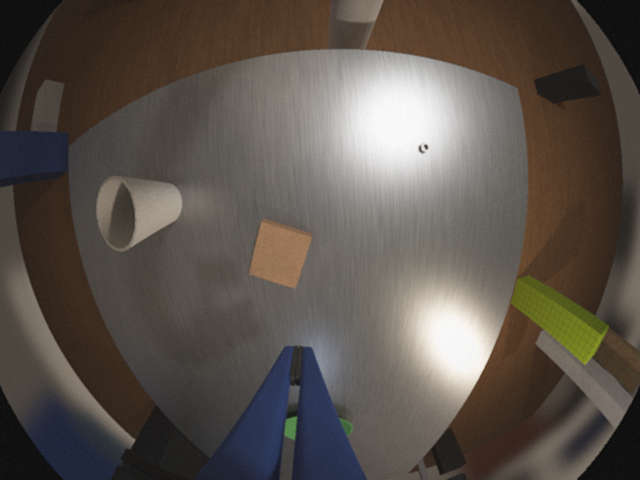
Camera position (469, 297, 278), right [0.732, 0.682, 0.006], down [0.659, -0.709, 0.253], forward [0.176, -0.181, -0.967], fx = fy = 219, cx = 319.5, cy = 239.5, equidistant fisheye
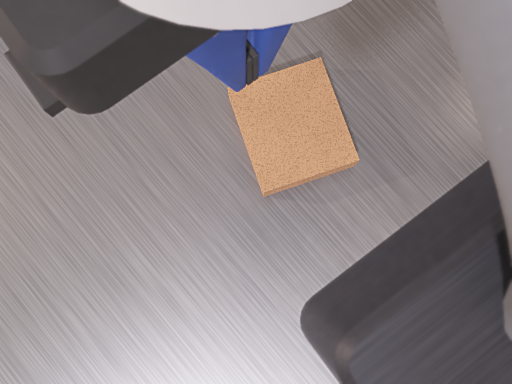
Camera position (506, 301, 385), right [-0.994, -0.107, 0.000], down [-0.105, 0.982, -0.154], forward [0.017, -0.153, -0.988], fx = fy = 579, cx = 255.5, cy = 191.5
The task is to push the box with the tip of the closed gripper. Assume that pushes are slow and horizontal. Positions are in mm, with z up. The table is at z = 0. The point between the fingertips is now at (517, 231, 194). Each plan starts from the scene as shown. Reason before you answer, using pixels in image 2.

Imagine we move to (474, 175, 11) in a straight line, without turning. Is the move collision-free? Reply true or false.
Path of the gripper's tip: (247, 74) to (324, 98)
Height above the table: 194 mm to 11 mm
After 187 mm, a finger hits the box at (322, 103).
Answer: false

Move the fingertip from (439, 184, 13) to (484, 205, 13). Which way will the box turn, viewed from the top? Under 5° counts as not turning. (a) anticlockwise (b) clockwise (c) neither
Center of mass: (291, 127)
Path: (374, 116) to (305, 139)
Looking along the push, its line passes 11 mm left of the center of mass.
Pushing on the left turns it clockwise.
Answer: b

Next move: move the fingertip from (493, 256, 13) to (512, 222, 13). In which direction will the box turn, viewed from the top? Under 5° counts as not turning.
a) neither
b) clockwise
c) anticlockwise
Center of mass: (291, 127)
Path: (282, 215) to (260, 160)
Looking along the push, its line passes 28 mm left of the center of mass.
Pushing on the left turns it clockwise.
Answer: b

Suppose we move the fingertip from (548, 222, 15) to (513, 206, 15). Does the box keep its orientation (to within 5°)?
Center of mass: (291, 127)
Path: (205, 154) to (260, 136)
The line of the push goes through the center of mass.
That leaves almost no lever to turn it.
Answer: Yes.
